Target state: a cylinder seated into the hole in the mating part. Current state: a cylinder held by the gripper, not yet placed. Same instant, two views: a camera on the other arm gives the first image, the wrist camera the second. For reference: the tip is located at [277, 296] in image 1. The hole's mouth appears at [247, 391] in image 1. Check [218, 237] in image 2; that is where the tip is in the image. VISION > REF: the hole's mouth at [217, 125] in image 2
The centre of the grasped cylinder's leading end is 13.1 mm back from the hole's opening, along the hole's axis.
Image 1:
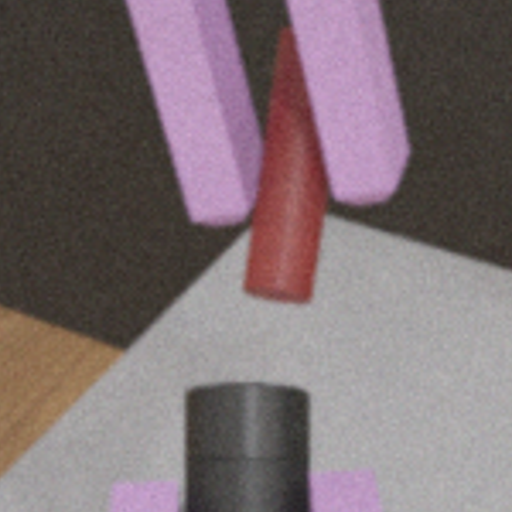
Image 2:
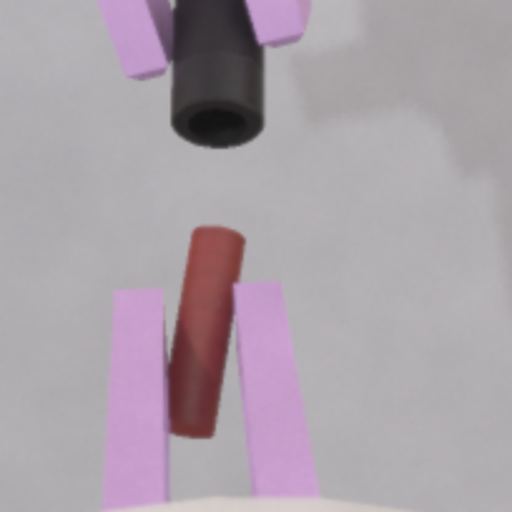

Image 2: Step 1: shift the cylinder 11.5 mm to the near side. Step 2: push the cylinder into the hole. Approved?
No. Swing the cylinder's rear end 8.1° right and 2.5° to the near side, pivoting on its tip. Then make that move, and slide it straight in.
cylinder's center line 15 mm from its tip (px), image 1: [295, 174]
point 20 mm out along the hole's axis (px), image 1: [247, 216]
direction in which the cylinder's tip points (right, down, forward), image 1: [-0.15, 0.99, -0.02]
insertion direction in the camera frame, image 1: [0.00, 1.00, -0.02]
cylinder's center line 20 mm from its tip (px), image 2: [198, 356]
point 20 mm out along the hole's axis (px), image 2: [215, 244]
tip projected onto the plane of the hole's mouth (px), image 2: [219, 163]
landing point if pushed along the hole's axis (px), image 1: [276, 404]

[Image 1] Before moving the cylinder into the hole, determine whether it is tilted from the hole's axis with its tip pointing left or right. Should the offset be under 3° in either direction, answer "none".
left

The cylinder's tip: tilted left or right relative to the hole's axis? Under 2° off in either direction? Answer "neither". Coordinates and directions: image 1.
left
